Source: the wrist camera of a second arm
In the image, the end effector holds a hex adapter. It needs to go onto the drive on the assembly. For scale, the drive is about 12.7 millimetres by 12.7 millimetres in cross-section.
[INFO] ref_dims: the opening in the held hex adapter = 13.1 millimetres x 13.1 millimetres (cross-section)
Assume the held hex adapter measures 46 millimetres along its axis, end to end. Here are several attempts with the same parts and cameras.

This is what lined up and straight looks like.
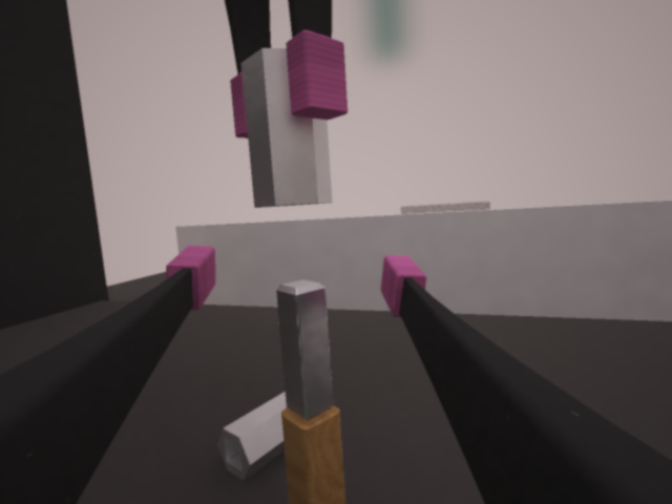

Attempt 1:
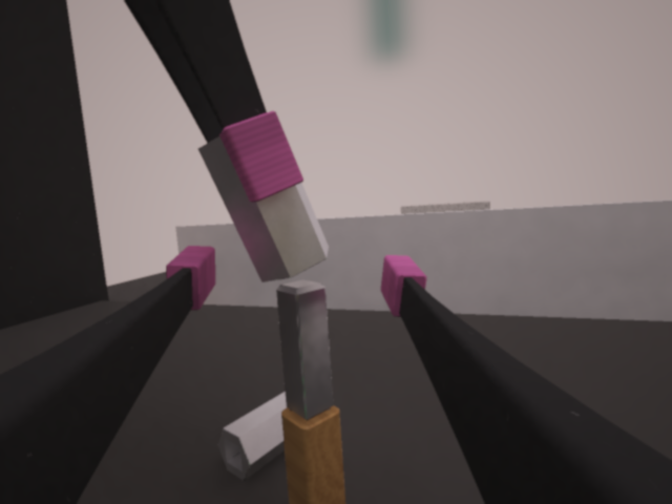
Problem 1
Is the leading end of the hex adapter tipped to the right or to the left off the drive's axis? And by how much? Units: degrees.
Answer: right, 19°

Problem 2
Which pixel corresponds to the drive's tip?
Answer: (300, 283)

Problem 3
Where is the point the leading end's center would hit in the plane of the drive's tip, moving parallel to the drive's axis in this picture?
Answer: (298, 284)

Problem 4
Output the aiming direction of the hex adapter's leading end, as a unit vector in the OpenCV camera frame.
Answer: [0.37, 0.89, 0.25]

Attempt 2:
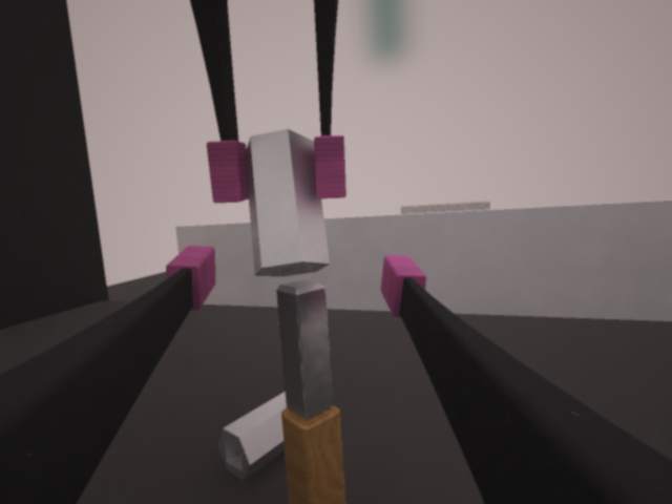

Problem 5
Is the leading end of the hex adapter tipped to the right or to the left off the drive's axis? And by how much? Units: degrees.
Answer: right, 2°

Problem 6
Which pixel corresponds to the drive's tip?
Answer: (300, 283)

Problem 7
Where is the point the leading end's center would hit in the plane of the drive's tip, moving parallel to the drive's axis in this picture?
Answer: (293, 285)

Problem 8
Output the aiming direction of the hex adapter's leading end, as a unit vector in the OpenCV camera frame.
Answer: [0.13, 0.97, -0.21]
